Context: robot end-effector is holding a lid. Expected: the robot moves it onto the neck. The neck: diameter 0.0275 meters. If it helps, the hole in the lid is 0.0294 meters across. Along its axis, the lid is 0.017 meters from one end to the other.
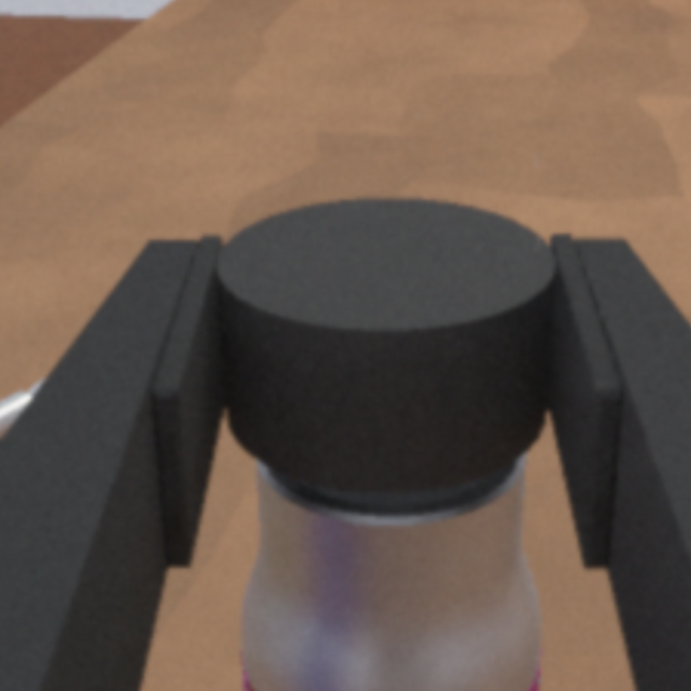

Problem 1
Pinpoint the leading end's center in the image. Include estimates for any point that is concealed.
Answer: [385, 408]
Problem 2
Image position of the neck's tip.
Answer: [390, 444]
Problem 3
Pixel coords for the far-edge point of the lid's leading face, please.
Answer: [386, 338]
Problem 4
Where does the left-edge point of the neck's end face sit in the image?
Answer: [261, 444]
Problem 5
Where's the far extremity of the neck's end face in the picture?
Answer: [390, 383]
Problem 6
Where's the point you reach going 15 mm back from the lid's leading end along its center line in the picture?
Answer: [385, 273]
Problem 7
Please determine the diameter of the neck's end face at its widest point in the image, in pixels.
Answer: 259 px
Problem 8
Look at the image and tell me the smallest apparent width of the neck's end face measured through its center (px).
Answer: 133 px
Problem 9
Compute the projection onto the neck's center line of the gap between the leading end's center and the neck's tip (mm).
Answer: 3.3 mm
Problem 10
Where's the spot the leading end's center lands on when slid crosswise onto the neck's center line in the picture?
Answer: [390, 416]
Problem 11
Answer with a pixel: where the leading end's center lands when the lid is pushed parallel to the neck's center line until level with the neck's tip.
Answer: [386, 436]
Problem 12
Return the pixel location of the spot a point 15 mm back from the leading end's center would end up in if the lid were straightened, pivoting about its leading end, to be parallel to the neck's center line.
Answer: [385, 273]
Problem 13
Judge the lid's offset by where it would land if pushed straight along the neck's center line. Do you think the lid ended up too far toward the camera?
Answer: No
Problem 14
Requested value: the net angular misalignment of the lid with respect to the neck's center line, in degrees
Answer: 0 degrees
